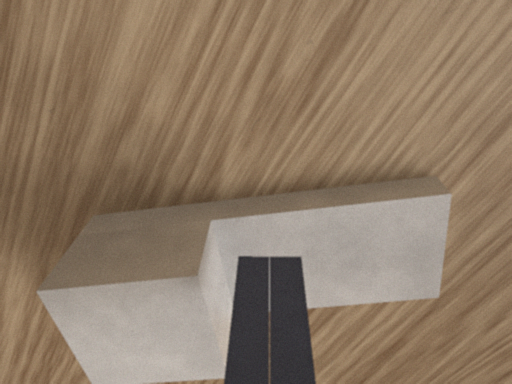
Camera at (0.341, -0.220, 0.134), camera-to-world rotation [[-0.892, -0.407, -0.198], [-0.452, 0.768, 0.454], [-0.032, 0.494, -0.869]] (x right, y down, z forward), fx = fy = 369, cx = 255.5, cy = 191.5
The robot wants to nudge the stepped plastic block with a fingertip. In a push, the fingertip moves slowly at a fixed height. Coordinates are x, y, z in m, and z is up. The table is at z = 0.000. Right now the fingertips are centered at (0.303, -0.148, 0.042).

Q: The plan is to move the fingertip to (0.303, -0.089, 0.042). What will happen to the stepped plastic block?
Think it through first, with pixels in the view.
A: The push goes from (269, 268) to (198, 368).
In the view, it goes mostly down.
The center of mass is at (216, 276). Projected to the push's height, it's at (208, 322).
The push's line passes right of the center of mass.
Pushing down, right of the center of mass, turns it clockwise.
Answer: It slides, and turns clockwise by about 10° (seen from above).
